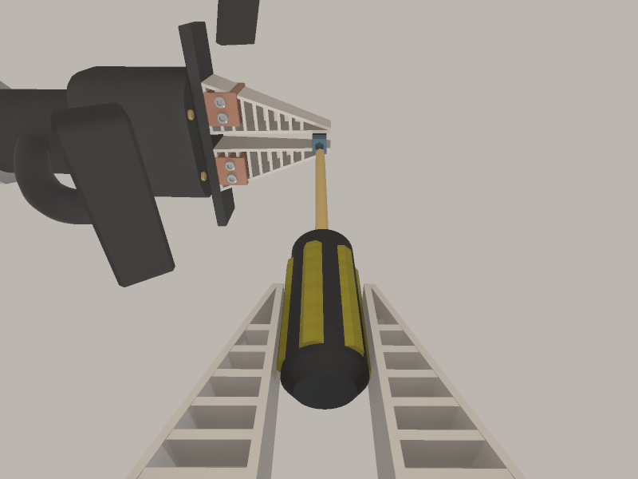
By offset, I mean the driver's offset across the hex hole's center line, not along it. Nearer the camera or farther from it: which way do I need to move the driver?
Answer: Farther from it.
